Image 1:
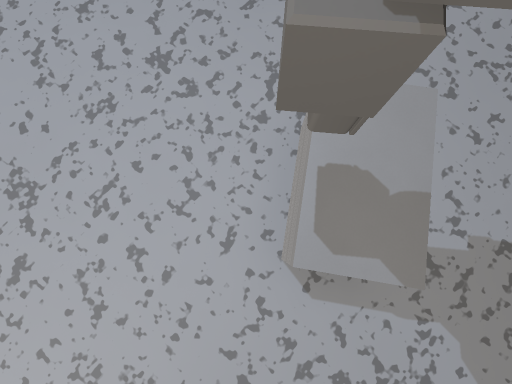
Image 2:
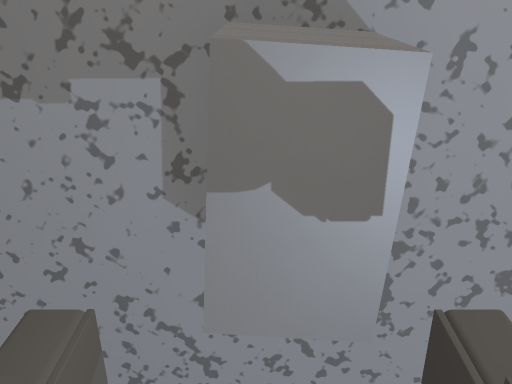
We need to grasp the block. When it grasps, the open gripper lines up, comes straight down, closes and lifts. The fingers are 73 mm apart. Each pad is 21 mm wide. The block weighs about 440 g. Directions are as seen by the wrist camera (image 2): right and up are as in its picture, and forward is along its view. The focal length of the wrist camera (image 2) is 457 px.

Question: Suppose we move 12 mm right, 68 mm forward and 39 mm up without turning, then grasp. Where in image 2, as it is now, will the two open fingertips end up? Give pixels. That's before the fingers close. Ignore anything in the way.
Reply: (194, 179) and (390, 179)

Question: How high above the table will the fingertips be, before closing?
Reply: 51 mm

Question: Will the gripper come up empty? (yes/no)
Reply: no

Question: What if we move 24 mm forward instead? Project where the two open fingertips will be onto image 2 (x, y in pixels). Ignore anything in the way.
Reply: (131, 317) and (394, 317)
